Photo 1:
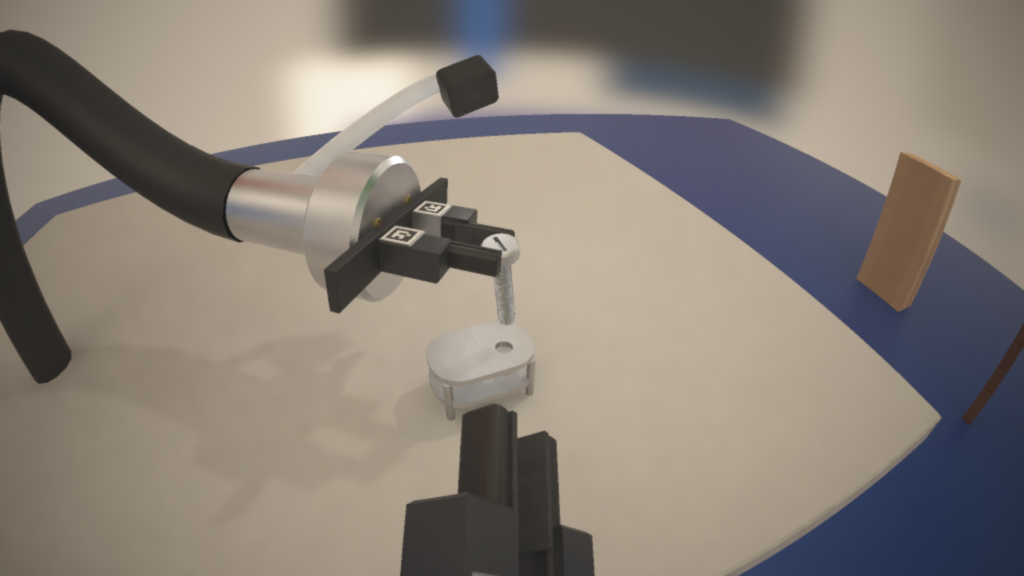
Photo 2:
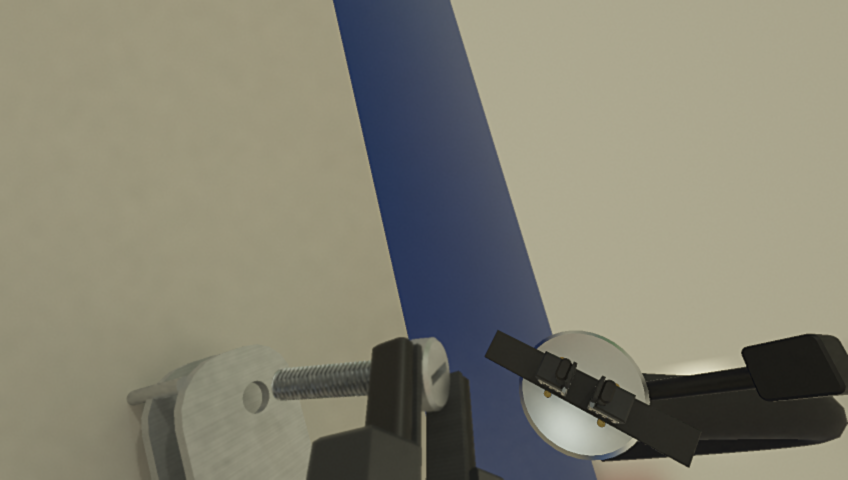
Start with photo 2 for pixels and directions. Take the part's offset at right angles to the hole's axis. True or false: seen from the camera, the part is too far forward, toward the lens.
True
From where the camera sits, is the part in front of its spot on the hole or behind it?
in front
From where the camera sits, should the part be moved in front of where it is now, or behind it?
behind
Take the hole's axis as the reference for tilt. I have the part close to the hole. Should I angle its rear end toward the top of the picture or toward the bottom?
Top
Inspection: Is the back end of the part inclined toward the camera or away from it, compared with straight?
The back end is inclined 8.0° away from the camera.
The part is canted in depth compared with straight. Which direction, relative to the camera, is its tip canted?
Toward the camera
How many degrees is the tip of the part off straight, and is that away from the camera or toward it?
8.0°, toward the camera
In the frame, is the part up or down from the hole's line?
It's up from the line in the frame.
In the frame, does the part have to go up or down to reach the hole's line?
It has to go down in the frame.
